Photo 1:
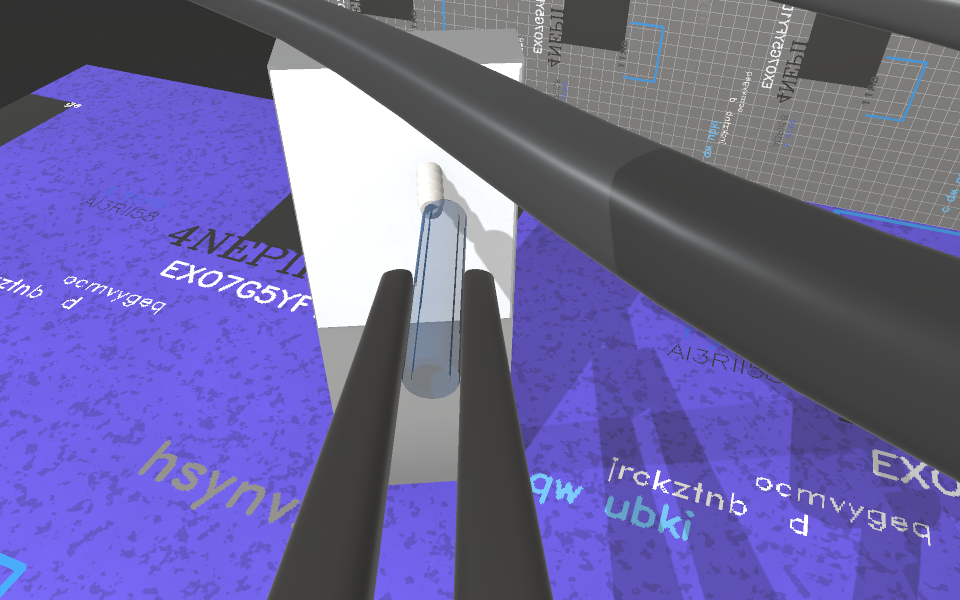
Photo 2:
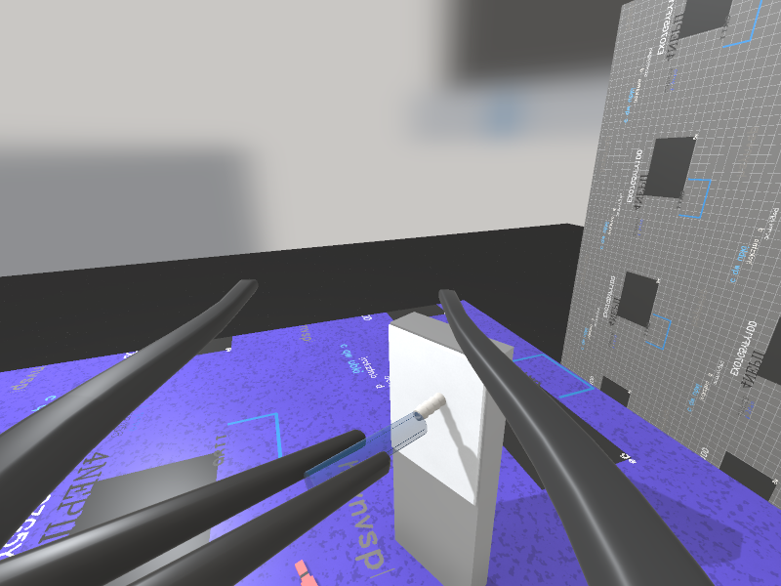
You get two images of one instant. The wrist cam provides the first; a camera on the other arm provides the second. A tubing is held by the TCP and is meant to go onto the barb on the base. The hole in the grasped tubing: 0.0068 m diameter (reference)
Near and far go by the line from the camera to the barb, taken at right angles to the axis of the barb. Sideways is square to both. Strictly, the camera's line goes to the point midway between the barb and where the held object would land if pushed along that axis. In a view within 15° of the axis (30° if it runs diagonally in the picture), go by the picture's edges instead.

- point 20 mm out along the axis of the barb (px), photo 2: (383,439)
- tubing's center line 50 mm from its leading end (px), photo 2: (313,485)
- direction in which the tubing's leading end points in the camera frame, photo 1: [0.01, -0.64, 0.77]
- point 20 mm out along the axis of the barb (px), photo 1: (434,263)
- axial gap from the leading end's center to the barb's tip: 2.1 mm
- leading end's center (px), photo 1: (444,218)
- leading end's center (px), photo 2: (419,422)
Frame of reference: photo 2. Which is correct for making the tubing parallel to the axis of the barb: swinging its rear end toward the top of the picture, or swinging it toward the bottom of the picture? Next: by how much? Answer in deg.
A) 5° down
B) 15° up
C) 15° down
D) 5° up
A
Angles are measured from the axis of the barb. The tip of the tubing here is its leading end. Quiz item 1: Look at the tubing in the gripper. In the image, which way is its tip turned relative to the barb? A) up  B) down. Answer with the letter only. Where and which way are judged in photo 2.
B
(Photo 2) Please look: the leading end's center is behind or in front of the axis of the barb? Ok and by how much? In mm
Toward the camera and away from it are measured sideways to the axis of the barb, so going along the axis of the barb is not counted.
in front, 1.1 mm
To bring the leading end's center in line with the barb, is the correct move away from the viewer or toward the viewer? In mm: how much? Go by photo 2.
away, 1.1 mm
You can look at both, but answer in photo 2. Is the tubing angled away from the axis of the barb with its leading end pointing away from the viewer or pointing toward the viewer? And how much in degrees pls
toward, 2°
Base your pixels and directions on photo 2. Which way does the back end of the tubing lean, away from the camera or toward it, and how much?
Away from the camera, 2 degrees.
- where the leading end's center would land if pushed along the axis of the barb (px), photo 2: (422,420)
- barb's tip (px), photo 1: (431,210)
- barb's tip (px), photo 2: (417,415)
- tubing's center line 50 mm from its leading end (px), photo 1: (431,375)
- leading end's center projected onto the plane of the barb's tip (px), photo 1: (444,212)
